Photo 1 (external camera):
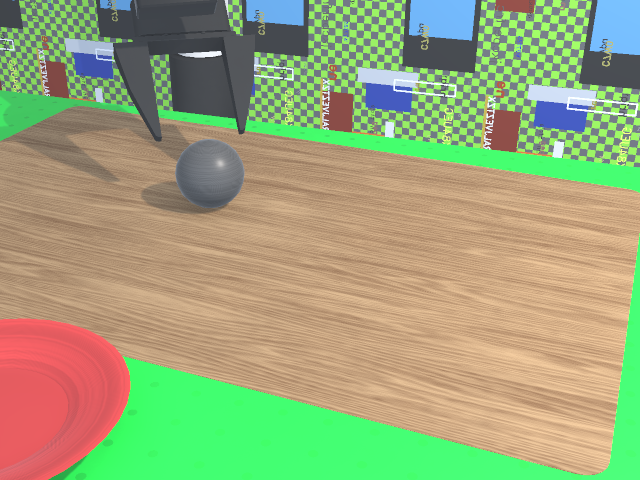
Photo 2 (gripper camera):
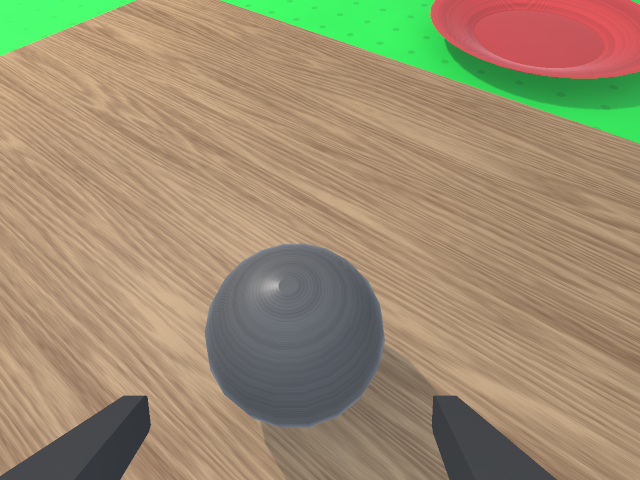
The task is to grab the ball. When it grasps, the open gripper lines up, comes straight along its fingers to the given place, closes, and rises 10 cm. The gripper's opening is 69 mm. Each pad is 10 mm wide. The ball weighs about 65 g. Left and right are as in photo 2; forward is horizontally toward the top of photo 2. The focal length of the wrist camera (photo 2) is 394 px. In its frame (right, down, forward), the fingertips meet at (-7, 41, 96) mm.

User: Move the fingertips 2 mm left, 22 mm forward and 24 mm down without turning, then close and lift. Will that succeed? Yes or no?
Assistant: Yes

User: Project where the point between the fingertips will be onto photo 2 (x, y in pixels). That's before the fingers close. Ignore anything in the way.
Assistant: (292, 358)

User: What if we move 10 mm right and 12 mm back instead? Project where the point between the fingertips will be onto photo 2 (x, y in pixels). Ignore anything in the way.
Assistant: (329, 466)
